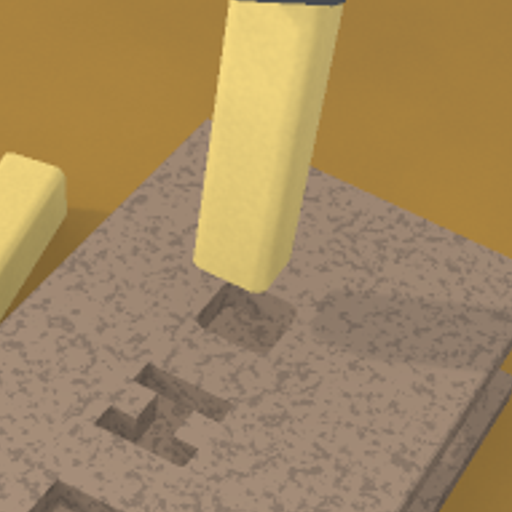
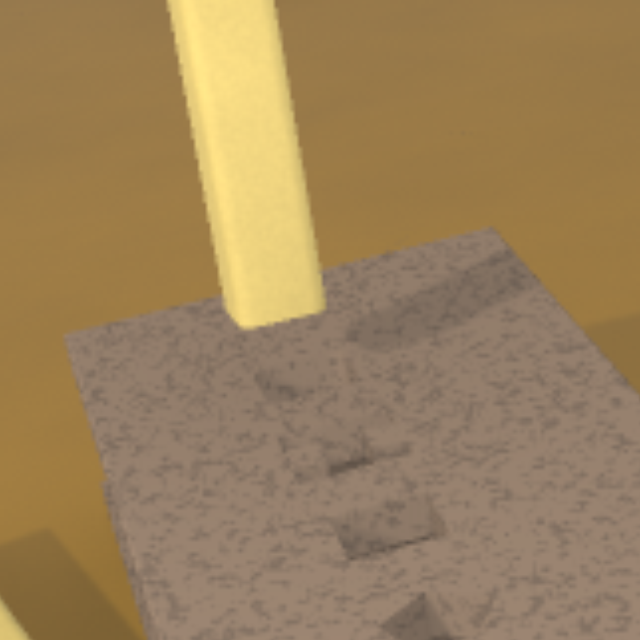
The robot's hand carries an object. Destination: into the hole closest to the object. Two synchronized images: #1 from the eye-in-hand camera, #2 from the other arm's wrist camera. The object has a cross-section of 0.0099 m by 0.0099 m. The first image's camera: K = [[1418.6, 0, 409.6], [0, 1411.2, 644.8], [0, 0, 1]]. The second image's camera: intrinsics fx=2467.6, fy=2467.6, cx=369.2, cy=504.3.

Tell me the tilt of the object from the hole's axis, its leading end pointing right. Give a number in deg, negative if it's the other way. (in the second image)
-2
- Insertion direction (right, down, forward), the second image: [0.18, 0.88, 0.44]
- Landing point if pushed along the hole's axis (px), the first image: (237, 309)
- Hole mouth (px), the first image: (248, 315)
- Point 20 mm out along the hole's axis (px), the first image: (262, 190)
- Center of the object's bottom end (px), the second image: (275, 307)
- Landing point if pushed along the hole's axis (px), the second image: (290, 379)
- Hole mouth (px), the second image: (305, 376)
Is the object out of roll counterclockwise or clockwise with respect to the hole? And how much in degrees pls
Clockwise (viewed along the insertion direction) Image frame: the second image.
Counterclockwise, 3°
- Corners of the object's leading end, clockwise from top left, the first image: (224, 220), (294, 253), (261, 296), (188, 263)
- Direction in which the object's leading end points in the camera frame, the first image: [-0.23, 0.56, 0.79]
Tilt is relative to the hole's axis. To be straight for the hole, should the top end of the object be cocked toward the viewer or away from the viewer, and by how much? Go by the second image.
Toward the viewer, 3°
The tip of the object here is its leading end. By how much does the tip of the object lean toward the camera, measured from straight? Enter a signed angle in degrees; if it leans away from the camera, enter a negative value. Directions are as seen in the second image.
3°
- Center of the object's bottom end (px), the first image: (242, 258)
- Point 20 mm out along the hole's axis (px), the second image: (270, 207)
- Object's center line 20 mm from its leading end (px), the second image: (243, 130)
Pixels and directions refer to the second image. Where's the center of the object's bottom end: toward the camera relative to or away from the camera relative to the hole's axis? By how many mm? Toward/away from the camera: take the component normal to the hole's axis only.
0.0 mm
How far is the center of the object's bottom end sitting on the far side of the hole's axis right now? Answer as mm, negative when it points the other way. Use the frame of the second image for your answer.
0.0
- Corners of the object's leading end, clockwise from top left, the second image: (222, 306), (308, 286), (330, 309), (241, 330)
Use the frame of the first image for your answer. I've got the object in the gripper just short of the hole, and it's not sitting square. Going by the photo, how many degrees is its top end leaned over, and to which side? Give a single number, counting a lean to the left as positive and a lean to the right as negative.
-3°
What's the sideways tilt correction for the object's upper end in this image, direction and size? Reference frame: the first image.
Left, 3°
